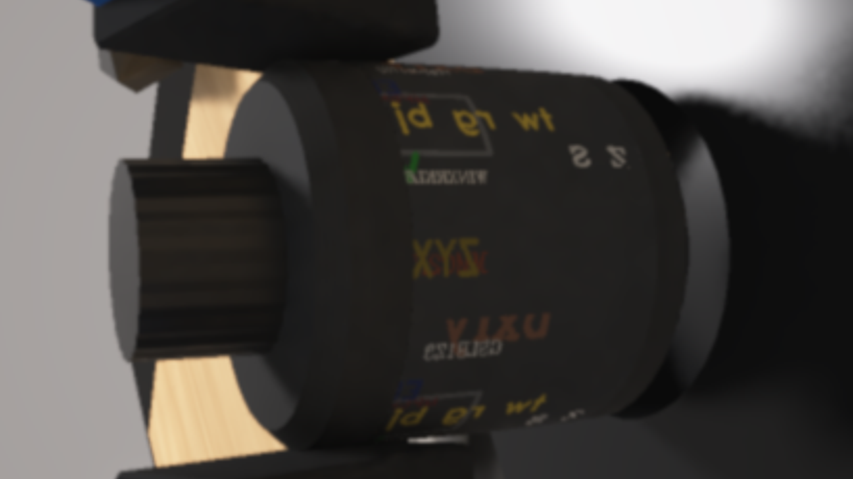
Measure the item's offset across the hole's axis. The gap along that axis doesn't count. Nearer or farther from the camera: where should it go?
farther
